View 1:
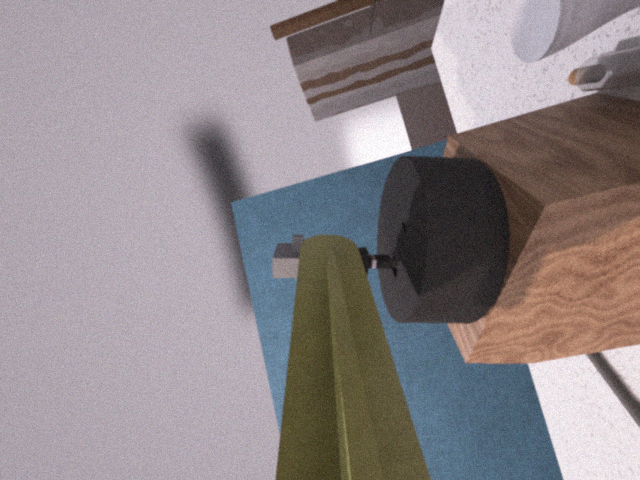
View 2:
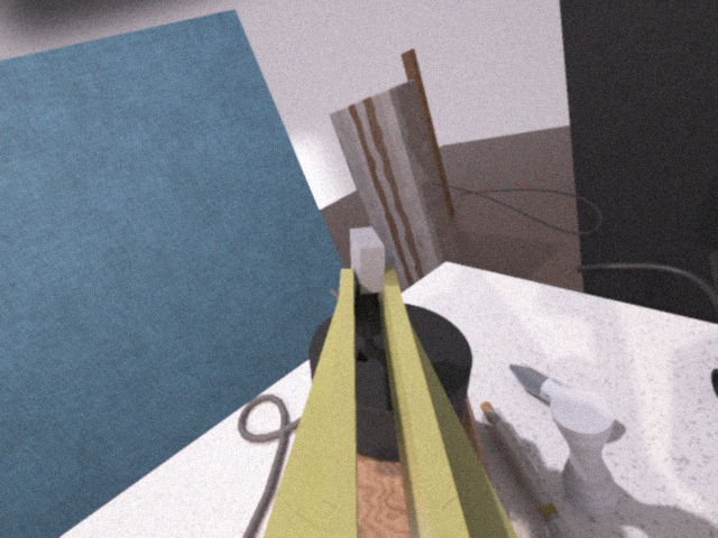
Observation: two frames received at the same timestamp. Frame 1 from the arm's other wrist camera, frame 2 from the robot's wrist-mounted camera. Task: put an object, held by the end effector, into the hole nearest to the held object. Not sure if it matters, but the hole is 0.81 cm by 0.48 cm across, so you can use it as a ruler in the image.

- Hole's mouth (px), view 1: [394, 269]
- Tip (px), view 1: [390, 261]
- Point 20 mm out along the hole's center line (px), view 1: [348, 268]
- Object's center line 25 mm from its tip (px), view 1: [333, 260]
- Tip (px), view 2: [367, 346]
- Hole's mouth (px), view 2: [363, 355]
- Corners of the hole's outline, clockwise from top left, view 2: [358, 348], [369, 348], [368, 362], [356, 361]
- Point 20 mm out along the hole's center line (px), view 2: [362, 315]
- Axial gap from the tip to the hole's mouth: 1 mm
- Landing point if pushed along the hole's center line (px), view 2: [367, 349]
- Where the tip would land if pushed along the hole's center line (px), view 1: [393, 261]
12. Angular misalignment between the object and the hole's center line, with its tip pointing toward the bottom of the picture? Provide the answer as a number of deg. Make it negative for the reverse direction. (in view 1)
0
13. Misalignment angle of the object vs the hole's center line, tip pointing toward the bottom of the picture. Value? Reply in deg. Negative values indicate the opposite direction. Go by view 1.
0
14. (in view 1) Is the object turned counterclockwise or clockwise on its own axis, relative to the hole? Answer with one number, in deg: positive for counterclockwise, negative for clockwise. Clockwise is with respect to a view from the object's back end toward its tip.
+16
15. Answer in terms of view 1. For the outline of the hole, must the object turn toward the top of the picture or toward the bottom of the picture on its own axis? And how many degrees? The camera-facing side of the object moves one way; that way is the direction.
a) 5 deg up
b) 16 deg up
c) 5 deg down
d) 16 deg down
d
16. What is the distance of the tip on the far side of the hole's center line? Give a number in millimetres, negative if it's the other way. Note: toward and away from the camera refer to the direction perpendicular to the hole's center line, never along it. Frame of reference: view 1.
+2
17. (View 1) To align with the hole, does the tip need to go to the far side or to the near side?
Near side
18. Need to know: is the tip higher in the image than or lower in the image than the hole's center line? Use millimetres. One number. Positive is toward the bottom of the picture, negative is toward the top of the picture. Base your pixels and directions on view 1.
-3
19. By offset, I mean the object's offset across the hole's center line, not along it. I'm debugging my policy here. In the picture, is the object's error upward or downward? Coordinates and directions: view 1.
Upward
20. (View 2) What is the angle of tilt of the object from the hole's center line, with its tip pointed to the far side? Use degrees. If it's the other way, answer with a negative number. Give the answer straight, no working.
0
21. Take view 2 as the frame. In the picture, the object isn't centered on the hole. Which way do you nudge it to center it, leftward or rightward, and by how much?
Leftward, 2 mm
